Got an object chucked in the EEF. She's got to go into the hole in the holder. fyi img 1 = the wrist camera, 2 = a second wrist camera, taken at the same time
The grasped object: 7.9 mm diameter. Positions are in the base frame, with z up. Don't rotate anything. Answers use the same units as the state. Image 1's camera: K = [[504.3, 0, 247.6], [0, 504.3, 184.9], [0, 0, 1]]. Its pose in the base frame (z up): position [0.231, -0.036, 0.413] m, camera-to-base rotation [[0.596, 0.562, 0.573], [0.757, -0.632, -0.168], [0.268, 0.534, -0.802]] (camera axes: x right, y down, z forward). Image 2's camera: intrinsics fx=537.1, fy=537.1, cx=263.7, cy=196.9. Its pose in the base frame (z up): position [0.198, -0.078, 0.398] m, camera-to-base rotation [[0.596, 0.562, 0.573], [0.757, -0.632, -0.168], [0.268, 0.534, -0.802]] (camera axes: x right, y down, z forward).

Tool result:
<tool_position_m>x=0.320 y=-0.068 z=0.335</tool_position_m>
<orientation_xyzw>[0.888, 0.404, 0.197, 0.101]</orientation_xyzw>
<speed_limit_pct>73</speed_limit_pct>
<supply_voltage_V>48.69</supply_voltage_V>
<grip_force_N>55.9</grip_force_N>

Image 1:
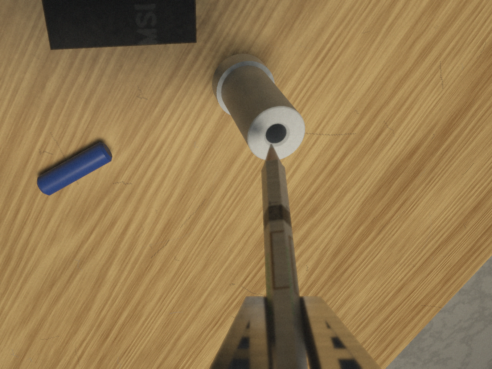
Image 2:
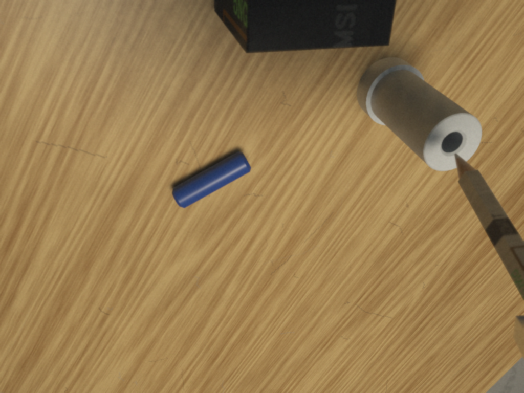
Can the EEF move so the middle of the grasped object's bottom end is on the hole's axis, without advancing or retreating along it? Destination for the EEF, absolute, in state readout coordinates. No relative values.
x=0.324 y=-0.065 z=0.335
